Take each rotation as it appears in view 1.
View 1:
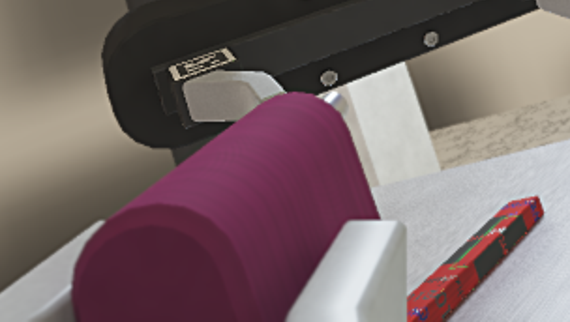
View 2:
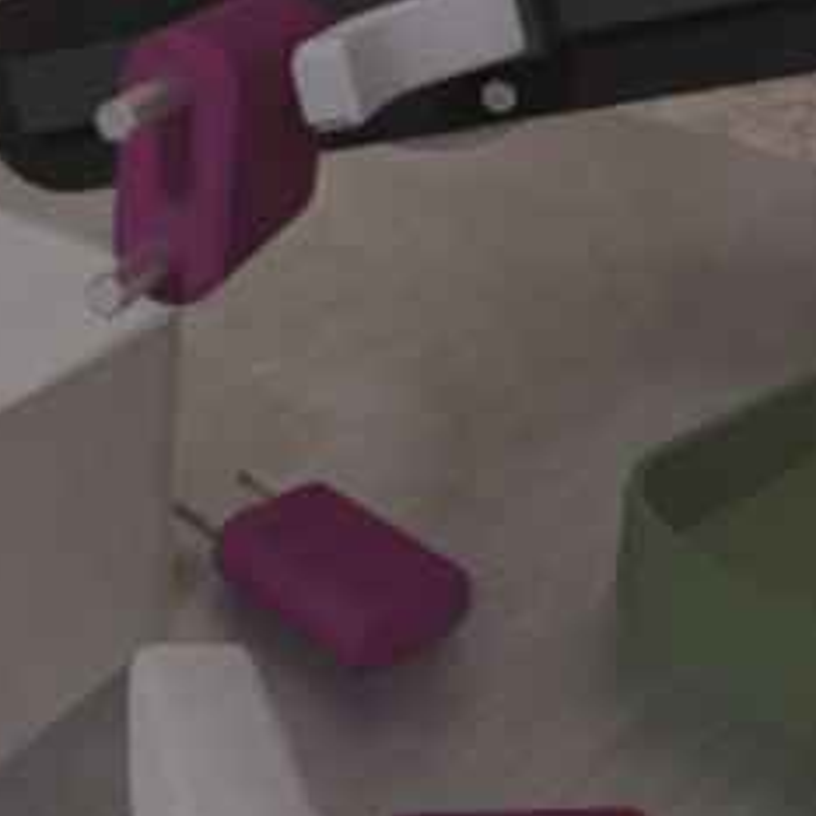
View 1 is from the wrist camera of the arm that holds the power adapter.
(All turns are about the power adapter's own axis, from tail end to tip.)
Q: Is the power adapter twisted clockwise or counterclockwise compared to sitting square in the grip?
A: counterclockwise
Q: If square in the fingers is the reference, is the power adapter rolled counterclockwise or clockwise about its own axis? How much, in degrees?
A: counterclockwise, 19.4°
